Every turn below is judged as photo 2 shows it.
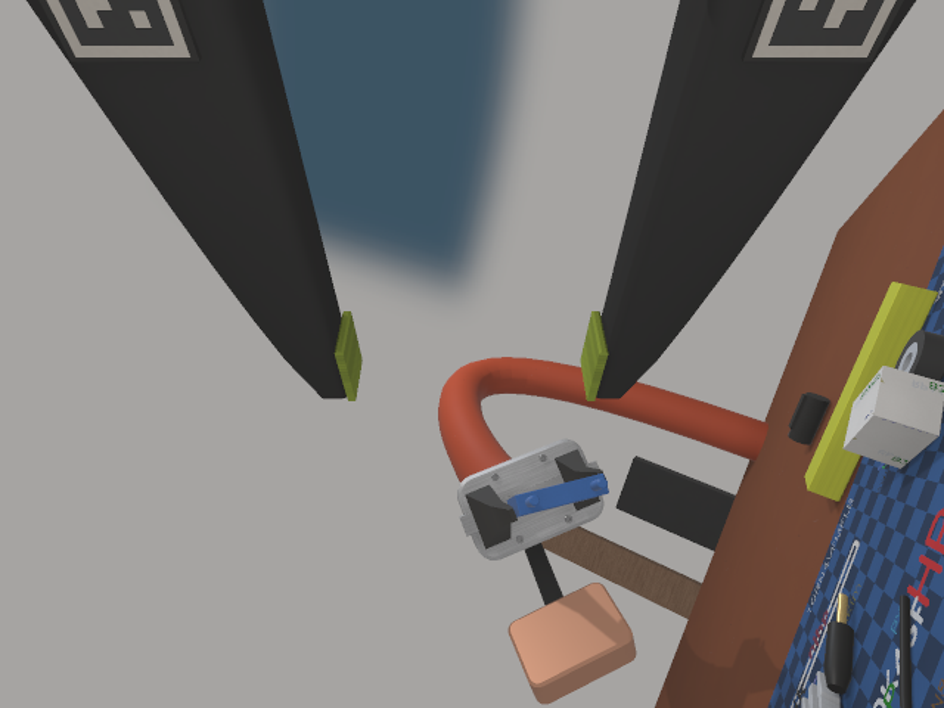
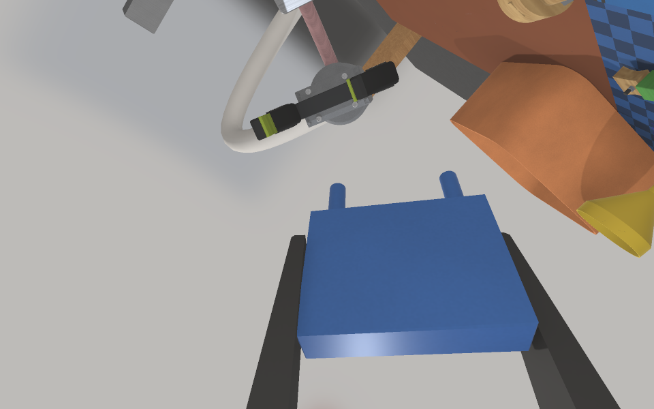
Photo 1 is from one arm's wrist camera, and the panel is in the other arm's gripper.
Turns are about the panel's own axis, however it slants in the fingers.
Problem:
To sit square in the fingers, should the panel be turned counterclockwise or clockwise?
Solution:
clockwise
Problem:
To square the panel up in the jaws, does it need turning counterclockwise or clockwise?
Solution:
clockwise
